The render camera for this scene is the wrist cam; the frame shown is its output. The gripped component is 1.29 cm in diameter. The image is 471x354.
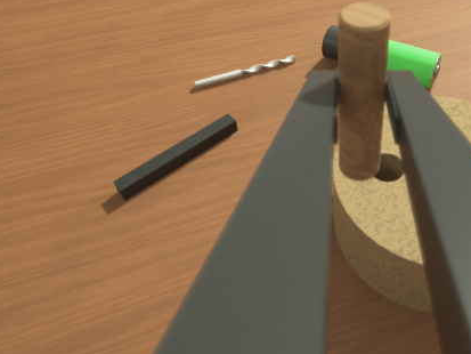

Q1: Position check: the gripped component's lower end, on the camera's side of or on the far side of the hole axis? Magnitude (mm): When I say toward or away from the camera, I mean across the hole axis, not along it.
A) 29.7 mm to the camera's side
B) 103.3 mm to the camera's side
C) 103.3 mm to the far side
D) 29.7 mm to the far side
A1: A

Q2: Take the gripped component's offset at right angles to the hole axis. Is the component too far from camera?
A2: No

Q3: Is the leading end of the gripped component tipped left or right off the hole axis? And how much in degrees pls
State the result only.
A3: right, 0.2°

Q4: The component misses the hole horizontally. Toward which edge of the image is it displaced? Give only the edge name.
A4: left

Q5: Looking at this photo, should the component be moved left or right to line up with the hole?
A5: It should be moved right.
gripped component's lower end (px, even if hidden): [359, 166]
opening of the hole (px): [386, 167]
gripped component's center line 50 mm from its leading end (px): [363, 35]
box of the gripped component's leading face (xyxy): [341, 152, 376, 180]
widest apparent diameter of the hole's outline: 36 px
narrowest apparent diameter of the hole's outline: 28 px
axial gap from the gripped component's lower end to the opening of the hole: 35.6 mm
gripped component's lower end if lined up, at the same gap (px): [392, 104]
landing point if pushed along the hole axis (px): [356, 228]
